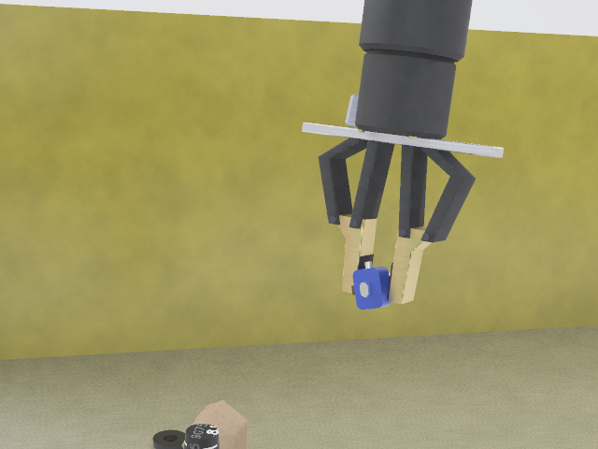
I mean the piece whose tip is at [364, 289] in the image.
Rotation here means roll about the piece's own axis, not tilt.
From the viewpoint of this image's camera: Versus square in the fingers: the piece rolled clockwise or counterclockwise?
counterclockwise
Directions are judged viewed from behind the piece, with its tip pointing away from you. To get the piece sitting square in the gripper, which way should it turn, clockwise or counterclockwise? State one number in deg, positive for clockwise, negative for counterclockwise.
-17
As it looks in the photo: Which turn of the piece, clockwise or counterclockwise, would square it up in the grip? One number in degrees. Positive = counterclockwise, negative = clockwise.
-17
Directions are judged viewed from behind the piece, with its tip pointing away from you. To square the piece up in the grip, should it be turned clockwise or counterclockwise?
counterclockwise
